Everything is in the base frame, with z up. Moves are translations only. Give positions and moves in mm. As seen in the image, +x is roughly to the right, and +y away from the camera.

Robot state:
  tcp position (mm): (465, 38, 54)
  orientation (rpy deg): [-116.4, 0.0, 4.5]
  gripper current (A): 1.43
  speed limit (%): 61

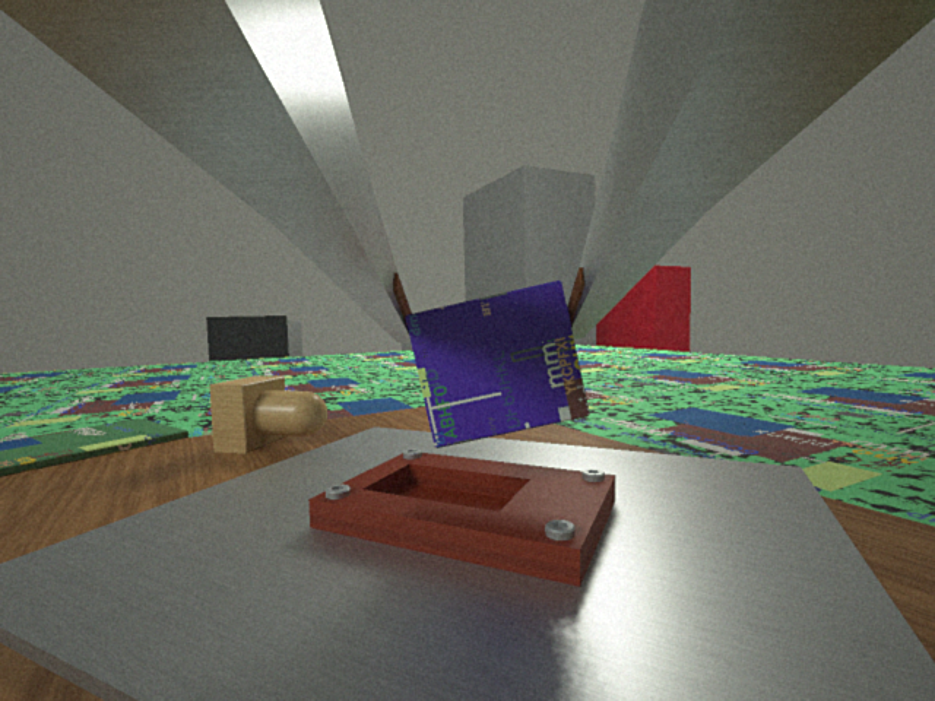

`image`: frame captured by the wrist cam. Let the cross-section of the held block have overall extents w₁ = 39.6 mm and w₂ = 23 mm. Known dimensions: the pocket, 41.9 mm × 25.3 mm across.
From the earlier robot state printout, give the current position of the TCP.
(465, 38, 54)
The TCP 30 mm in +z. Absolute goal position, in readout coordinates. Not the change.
(465, 38, 84)
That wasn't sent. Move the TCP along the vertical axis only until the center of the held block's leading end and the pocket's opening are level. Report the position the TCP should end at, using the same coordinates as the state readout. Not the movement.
(465, 38, 35)
